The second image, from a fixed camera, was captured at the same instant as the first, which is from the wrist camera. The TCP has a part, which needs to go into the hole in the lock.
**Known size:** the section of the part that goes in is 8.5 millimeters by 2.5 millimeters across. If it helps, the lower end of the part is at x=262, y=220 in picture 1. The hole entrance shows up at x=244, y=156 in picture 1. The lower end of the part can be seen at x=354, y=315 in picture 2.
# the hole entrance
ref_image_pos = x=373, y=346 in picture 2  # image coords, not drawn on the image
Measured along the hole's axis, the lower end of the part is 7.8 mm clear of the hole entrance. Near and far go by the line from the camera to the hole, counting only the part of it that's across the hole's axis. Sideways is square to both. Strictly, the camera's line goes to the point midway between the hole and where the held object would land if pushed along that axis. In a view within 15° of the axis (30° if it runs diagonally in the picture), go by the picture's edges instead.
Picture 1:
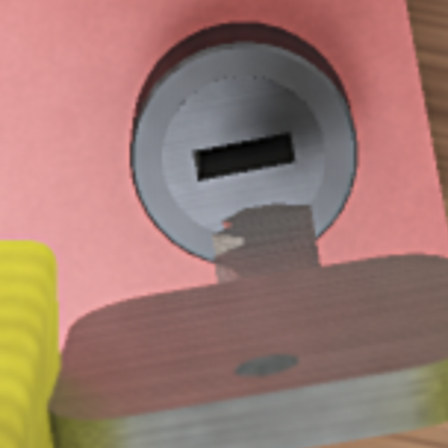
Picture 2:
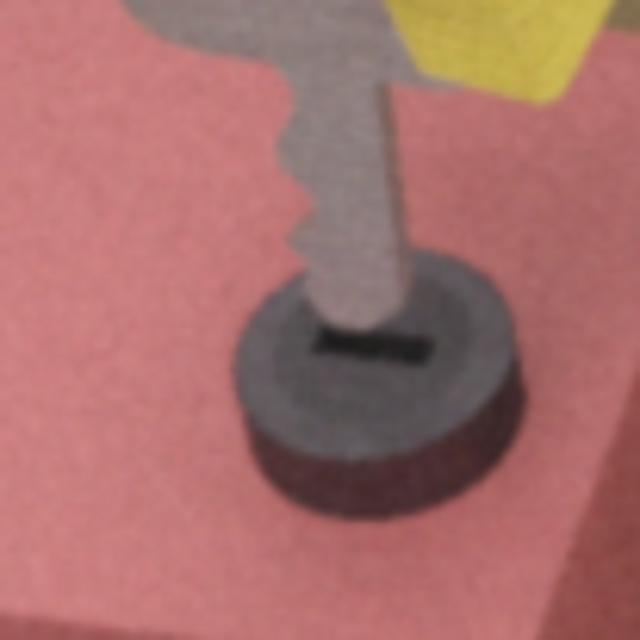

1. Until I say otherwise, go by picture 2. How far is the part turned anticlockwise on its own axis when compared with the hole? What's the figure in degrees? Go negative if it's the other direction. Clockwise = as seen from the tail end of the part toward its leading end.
-2
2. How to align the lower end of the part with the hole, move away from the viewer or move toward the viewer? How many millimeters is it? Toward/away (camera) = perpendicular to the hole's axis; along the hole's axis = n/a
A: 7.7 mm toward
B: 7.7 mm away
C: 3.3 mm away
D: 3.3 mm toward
C
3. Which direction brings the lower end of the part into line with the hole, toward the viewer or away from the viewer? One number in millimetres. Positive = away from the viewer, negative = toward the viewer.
3.3
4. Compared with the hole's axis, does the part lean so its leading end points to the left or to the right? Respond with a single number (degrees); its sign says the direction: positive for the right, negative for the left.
-3
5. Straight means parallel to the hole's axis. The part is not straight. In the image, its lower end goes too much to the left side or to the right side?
left
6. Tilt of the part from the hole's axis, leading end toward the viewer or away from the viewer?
toward
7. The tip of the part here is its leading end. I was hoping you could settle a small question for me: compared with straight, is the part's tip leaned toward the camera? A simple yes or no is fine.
Yes
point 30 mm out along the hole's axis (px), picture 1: x=250, y=281
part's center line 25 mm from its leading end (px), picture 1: x=266, y=298
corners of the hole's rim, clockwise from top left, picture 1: x=192, y=150, x=290, y=131, x=296, y=162, x=197, y=181
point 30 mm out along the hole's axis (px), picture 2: x=315, y=76
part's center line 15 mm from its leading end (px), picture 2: x=335, y=164
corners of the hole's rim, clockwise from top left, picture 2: x=321, y=323, x=438, y=339, x=425, y=368, x=308, y=352
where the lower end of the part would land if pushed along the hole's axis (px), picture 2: x=369, y=382
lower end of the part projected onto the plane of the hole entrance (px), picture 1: x=260, y=191
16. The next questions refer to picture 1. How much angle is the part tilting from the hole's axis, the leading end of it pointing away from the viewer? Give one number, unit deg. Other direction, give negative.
6
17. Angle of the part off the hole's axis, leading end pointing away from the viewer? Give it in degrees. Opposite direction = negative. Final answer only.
6
